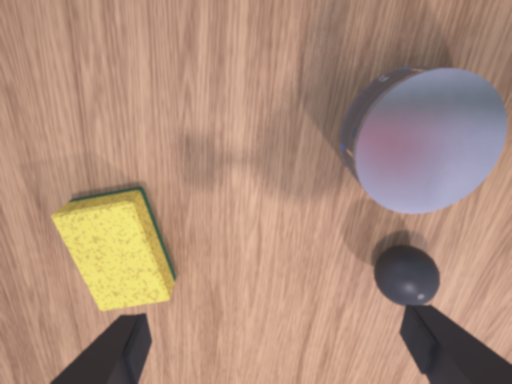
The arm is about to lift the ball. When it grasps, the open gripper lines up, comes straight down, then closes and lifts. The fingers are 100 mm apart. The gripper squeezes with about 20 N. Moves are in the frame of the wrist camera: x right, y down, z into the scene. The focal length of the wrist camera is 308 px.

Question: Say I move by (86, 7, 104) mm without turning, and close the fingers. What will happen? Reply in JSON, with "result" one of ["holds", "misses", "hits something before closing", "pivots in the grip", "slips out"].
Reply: {"result": "holds"}

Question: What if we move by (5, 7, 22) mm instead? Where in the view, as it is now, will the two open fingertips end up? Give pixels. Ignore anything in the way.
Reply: (177, 322) and (390, 315)

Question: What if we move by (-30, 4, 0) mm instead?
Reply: (75, 337) and (327, 328)

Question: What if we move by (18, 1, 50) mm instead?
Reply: (213, 289) and (392, 284)

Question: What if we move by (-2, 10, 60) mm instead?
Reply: (180, 299) and (349, 294)

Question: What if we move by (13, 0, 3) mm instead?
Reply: (184, 323) and (430, 315)

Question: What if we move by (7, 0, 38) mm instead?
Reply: (187, 295) and (380, 288)
